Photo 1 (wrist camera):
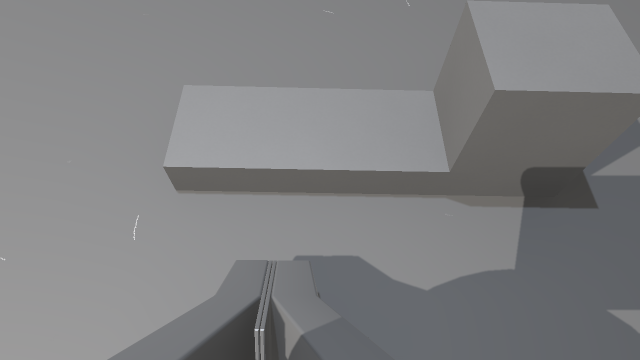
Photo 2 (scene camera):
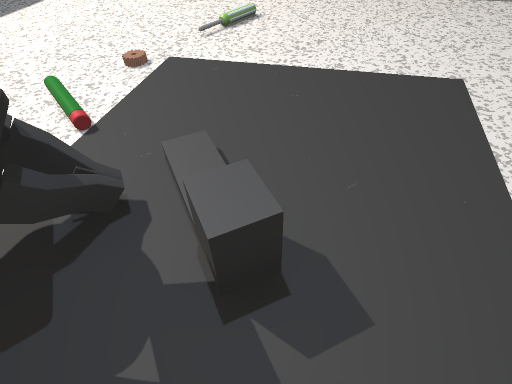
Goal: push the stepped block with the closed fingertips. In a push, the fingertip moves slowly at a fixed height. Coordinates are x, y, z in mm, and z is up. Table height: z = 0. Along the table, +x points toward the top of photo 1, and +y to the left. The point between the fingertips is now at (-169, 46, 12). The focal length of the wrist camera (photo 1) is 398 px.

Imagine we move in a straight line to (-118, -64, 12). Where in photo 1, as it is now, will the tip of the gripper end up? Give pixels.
(588, 158)

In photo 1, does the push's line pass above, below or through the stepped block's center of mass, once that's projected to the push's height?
Below it

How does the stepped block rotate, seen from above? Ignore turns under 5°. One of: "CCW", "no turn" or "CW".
CCW
